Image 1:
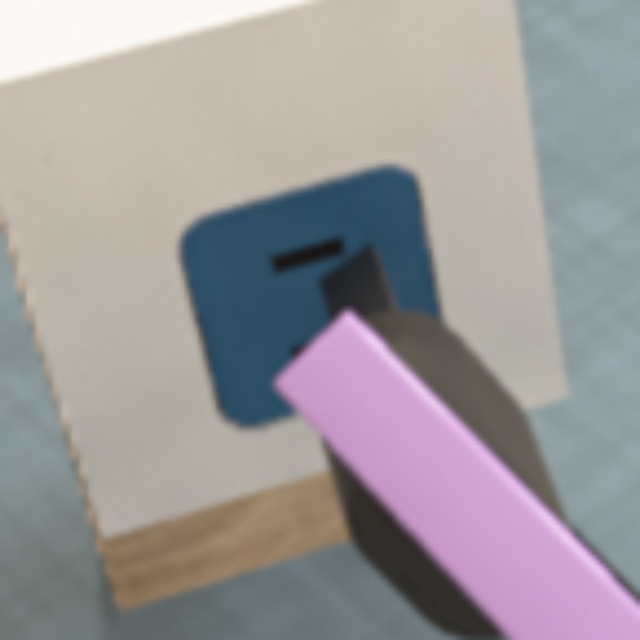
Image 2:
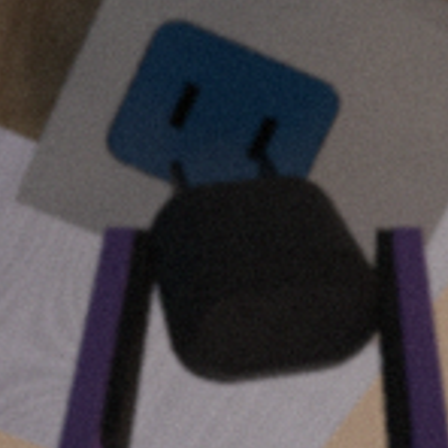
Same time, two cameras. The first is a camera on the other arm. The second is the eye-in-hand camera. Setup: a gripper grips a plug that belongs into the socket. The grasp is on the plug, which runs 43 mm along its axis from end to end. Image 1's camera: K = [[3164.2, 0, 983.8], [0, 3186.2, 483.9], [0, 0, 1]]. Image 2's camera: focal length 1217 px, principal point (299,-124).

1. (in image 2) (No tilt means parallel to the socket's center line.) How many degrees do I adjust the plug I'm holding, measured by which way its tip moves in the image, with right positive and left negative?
11.1°
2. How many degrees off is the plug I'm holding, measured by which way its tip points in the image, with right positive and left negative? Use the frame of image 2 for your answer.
-11.1°
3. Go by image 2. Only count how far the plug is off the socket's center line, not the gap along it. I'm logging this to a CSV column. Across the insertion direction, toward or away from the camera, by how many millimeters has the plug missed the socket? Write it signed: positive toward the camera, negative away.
-6.0
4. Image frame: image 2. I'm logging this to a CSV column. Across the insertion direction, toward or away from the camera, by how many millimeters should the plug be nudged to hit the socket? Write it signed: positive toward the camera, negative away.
6.0
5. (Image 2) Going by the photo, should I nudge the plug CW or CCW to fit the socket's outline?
Nudge it 25.2° CW.
